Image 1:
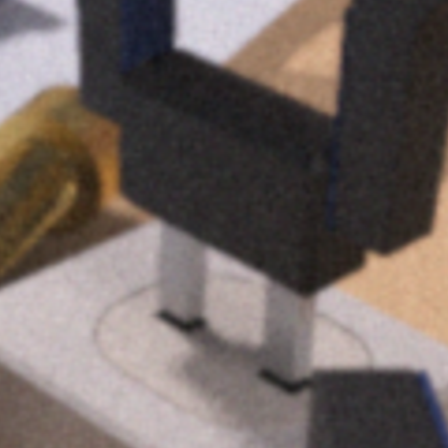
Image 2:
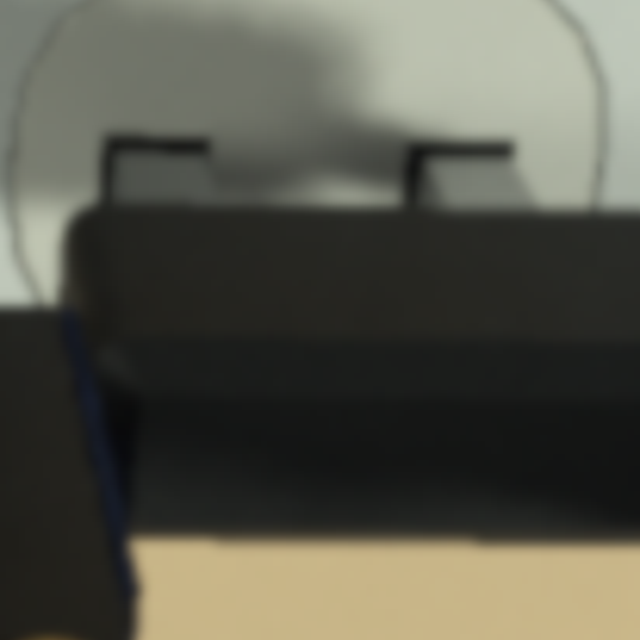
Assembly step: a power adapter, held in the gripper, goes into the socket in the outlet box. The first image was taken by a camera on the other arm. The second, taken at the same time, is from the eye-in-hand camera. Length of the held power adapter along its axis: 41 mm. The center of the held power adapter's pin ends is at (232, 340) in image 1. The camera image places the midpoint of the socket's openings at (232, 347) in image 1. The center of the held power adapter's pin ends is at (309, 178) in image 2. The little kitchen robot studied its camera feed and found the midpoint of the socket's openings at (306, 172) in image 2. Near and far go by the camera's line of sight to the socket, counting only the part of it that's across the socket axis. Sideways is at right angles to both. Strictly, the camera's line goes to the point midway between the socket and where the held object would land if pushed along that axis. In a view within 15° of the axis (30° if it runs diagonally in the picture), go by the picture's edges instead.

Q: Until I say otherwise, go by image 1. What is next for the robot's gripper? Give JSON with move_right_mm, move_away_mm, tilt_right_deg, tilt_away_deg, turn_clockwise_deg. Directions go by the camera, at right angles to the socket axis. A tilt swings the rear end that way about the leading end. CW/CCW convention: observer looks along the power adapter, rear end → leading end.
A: {"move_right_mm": 0.1, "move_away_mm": 0.1, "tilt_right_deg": 0, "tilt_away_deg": 0, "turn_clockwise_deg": 0}
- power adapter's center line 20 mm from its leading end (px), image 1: (238, 225)
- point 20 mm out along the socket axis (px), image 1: (238, 233)
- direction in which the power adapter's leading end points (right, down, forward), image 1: [-0.01, 0.85, 0.52]
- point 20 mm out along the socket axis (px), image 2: (360, 294)
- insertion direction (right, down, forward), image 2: [-0.01, -0.40, 0.92]
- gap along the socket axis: 1.3 mm
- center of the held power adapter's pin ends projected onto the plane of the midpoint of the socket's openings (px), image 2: (306, 171)
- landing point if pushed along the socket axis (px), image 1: (231, 347)

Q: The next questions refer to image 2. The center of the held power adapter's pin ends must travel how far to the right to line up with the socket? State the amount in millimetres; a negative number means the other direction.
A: 0.0
